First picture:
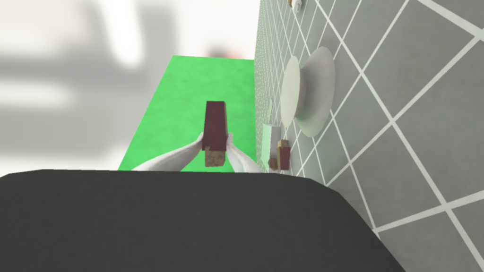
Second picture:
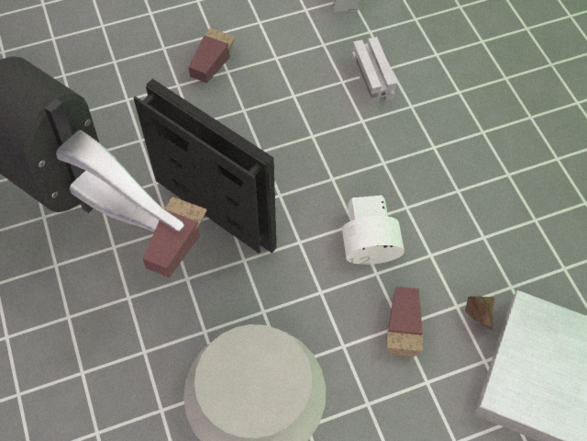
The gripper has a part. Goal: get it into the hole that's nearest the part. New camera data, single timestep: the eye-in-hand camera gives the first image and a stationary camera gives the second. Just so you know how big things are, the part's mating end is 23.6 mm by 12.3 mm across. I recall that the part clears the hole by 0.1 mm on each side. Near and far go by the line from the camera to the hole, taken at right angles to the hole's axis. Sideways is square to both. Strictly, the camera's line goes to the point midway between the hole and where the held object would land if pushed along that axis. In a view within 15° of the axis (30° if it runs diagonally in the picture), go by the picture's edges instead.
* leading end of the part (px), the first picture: (216, 163)
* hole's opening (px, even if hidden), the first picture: (212, 192)
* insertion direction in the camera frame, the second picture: [0.61, -0.68, 0.40]
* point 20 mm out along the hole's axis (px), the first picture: (212, 170)
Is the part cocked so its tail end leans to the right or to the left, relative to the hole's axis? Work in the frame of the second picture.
right
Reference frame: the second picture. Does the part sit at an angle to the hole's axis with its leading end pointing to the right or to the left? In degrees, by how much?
13 deg left
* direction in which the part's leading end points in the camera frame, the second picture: [0.39, -0.79, 0.48]
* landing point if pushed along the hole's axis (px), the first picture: (216, 196)
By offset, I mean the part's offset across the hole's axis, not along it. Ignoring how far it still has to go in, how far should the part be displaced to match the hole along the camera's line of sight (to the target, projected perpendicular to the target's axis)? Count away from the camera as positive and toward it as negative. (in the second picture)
-6 mm
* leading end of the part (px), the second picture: (190, 208)
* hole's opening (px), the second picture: (229, 177)
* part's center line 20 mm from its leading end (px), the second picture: (175, 234)
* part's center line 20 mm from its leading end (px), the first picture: (216, 136)
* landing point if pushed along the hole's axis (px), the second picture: (222, 175)
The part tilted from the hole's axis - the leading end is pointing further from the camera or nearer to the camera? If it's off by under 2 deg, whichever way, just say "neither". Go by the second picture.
further
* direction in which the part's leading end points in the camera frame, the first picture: [-0.02, 1.00, 0.09]
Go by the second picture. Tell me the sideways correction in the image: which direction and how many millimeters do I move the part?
Right, 4 mm
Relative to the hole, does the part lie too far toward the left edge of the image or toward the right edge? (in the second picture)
It lies too far toward the left edge.
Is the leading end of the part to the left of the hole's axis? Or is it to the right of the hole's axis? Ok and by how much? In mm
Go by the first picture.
3 mm right
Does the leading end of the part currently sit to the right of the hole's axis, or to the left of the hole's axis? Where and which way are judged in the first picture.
right
